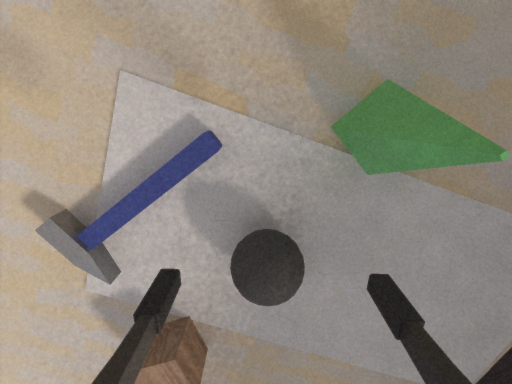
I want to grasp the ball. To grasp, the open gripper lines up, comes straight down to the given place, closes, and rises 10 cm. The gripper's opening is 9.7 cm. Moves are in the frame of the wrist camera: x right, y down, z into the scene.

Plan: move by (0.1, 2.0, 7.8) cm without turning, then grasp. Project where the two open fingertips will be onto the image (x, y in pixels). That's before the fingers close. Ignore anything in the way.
(210, 269) and (327, 272)

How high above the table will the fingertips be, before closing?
3.8 cm

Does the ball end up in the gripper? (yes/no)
yes

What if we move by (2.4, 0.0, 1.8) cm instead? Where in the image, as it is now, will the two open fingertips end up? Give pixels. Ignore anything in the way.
(229, 266) and (393, 270)

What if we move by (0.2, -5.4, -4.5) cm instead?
(148, 164) and (433, 170)
